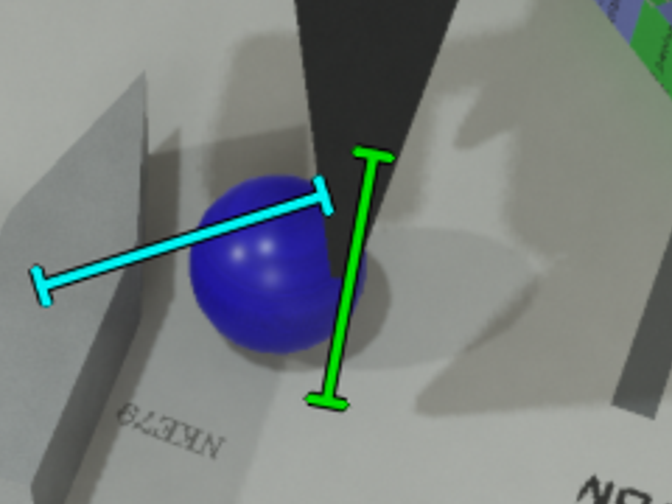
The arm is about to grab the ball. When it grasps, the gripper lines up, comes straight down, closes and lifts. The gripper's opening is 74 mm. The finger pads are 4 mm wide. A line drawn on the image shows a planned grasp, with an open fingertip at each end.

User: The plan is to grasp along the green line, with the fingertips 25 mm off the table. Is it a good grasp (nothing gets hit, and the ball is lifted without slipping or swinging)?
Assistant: No
